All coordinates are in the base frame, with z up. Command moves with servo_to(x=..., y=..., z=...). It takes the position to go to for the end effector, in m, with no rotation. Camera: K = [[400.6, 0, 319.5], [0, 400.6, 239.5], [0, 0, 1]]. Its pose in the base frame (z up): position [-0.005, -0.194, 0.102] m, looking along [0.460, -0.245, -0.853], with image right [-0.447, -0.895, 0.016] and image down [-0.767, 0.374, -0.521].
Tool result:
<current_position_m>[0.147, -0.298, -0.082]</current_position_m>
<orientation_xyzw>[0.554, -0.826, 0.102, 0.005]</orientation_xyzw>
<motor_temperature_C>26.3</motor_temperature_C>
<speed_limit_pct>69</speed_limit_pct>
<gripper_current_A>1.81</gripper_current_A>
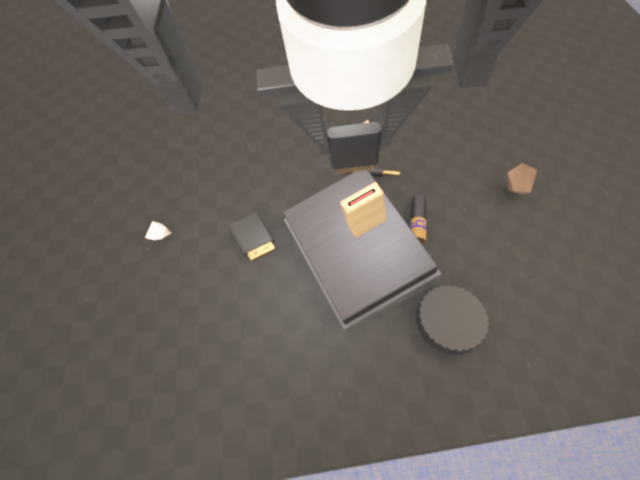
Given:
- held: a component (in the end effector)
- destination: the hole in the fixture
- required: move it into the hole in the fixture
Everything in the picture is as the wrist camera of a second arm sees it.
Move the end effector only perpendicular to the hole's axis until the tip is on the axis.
servo_to(x=0.147, y=-0.298, z=-0.082)
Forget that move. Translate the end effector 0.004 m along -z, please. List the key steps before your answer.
Now at [0.147, -0.298, -0.082]
Move by [0.000, 0.000, -0.004]
x: 0.147 + 0.000 = 0.147
y: -0.298 + 0.000 = -0.298
z: -0.082 - 0.004 = -0.086
Answer: servo_to(x=0.147, y=-0.298, z=-0.086)
